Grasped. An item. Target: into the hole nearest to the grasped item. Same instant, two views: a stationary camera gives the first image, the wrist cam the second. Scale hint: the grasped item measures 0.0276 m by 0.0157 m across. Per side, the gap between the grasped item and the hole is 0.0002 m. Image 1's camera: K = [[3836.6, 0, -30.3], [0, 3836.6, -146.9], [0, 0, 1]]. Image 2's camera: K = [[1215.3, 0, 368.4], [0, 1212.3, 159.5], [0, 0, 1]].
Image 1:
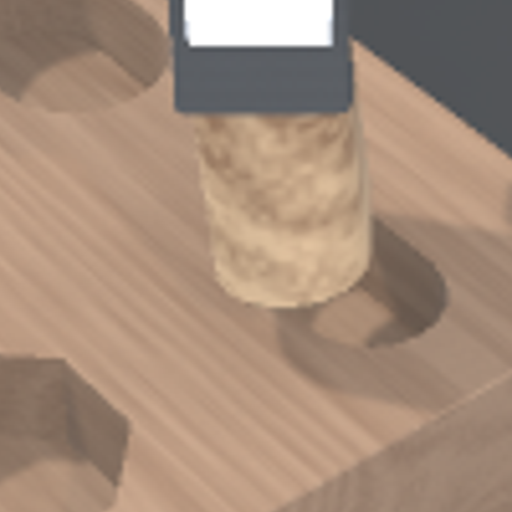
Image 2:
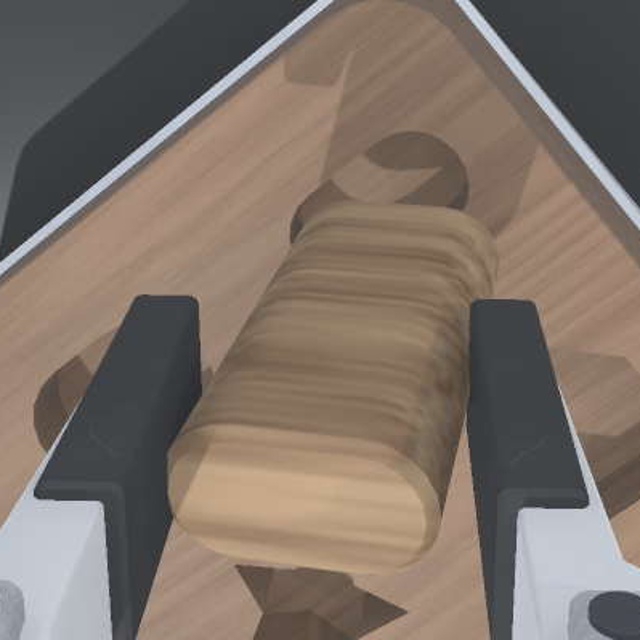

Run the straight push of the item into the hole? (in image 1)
Not yet. Swing the item's tail end 6 deg to the right and 7 deg toward the viewer, pivoting on its tip. Roll it 40 deg anticlockwise, as seen from its tail end. Move the item 3.7 mm to the right and 3.3 mm away from the viewer. Then push it straight in.
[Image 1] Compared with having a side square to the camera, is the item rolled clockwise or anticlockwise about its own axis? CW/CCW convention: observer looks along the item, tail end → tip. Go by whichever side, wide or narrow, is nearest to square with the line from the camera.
Clockwise
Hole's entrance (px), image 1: [332, 262]
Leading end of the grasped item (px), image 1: [295, 237]
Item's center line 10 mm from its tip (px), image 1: [283, 155]
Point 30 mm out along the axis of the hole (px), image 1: [330, 36]
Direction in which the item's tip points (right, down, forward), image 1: [0.16, 0.87, 0.47]
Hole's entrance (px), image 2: [378, 212]
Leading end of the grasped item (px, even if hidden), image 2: [399, 252]
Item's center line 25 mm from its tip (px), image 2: [361, 344]
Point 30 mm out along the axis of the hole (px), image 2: [360, 289]
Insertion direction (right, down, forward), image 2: [0.08, -0.26, 0.96]
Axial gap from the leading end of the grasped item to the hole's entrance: 6.4 mm
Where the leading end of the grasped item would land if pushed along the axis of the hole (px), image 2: [401, 237]
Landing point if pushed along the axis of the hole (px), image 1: [296, 283]
